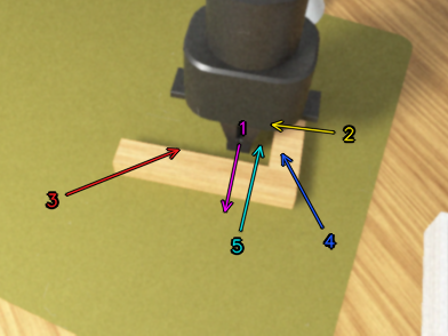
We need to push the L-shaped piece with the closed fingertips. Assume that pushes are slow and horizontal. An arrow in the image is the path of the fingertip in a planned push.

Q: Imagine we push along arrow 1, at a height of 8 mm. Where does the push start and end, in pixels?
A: From (239, 144) to (225, 210)

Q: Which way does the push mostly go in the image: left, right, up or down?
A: down

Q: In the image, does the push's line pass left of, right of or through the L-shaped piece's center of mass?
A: Through it

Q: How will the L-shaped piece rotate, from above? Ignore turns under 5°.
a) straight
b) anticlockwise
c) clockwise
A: a
